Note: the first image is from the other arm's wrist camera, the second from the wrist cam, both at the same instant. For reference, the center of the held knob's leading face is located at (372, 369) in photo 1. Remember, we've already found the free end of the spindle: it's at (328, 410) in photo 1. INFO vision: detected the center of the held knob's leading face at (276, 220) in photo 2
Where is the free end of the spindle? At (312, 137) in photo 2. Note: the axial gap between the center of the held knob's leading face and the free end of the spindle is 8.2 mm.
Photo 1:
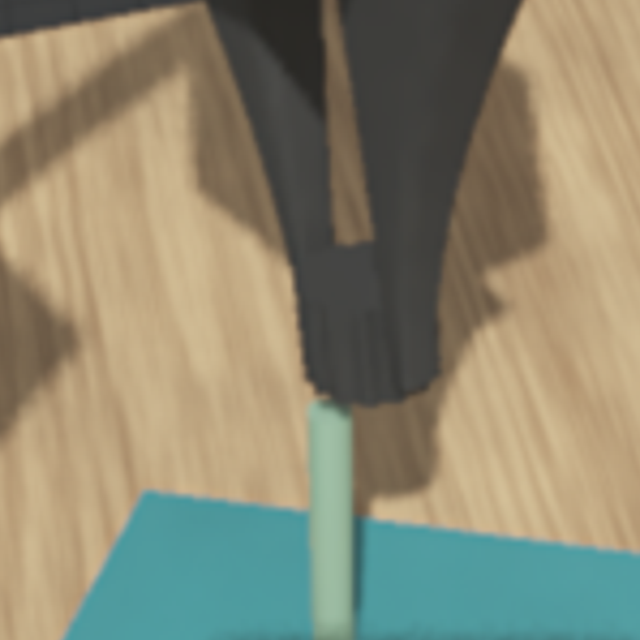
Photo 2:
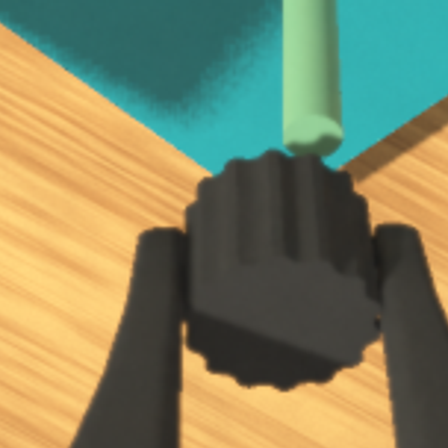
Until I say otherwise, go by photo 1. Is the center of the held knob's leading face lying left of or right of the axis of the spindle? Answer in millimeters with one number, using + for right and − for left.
6.9
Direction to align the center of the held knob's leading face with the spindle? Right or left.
Left
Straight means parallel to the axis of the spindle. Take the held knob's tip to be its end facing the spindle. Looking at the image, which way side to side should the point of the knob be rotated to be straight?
Left
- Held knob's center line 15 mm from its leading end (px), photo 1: (365, 285)
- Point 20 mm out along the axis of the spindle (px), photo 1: (326, 301)
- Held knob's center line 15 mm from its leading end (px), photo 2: (281, 314)
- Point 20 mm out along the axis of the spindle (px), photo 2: (315, 265)
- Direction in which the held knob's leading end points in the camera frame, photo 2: [-0.03, -0.70, 0.71]
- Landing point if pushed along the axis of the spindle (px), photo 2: (276, 171)
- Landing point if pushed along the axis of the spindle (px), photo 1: (372, 412)
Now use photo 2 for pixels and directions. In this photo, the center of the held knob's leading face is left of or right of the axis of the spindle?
Left
